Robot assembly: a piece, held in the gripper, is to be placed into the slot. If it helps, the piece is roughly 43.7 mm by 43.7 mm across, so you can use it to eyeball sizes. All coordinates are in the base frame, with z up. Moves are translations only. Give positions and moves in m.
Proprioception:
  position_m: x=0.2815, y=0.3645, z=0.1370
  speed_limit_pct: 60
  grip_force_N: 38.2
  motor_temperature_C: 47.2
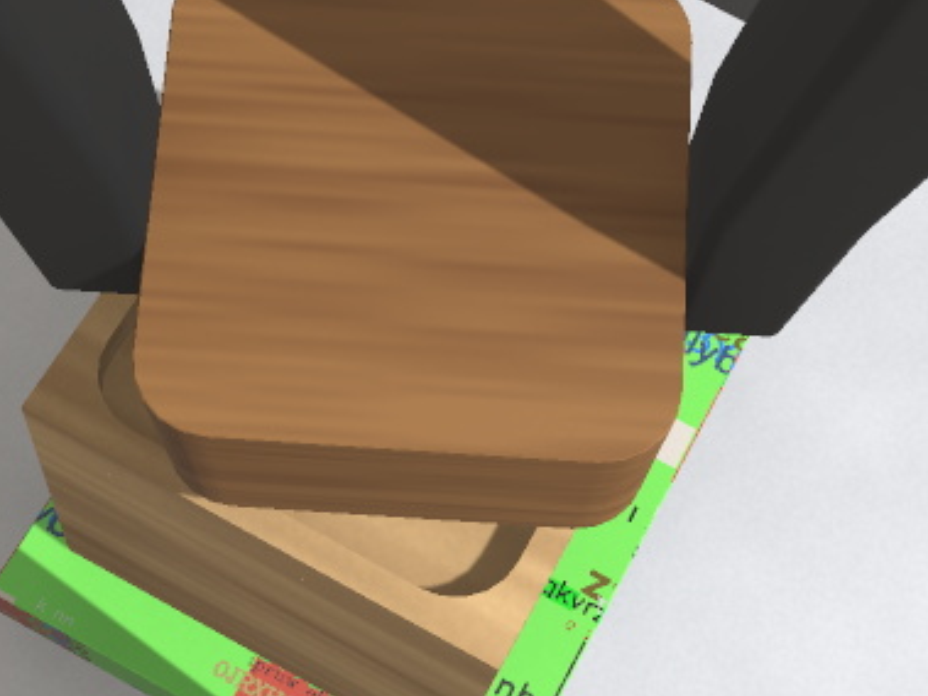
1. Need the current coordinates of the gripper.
x=0.2815, y=0.3645, z=0.1370

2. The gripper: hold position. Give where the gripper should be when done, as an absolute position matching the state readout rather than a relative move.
x=0.2815, y=0.3645, z=0.1370

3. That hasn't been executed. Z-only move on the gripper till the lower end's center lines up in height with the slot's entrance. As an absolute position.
x=0.2815, y=0.3645, z=0.1291
